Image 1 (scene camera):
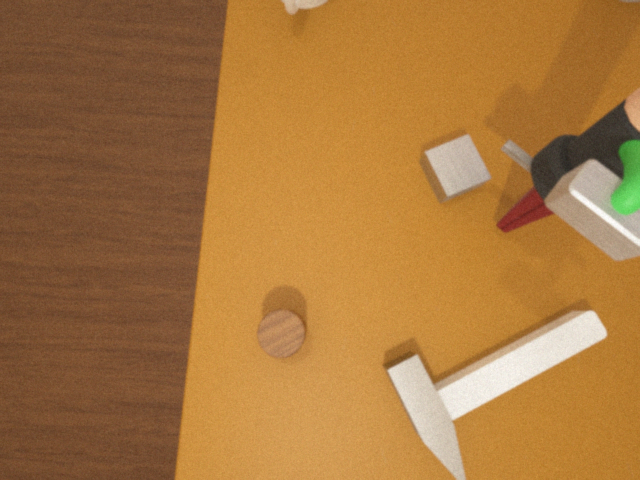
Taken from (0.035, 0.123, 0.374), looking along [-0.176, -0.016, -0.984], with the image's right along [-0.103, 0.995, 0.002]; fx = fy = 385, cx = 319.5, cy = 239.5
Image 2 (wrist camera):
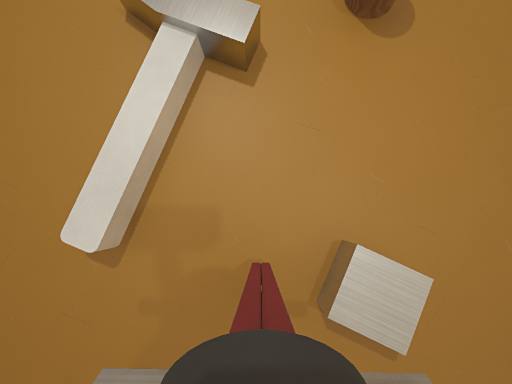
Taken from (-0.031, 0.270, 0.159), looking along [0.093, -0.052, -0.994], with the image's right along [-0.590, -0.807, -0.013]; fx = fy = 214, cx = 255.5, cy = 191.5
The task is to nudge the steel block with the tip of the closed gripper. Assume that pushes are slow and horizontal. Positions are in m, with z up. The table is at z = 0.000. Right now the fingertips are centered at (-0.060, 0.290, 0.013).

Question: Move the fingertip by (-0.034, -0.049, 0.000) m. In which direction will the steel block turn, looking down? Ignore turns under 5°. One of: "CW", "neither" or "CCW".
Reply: CW

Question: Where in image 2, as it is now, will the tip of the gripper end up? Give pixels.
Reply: (350, 264)

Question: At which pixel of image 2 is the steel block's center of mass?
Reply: (370, 291)

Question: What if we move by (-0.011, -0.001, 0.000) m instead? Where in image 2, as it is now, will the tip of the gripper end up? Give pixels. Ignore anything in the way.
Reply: (271, 279)

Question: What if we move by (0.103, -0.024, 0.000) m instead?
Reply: (202, 125)

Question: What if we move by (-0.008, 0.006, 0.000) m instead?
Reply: (260, 281)

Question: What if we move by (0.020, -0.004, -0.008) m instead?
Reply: (248, 237)
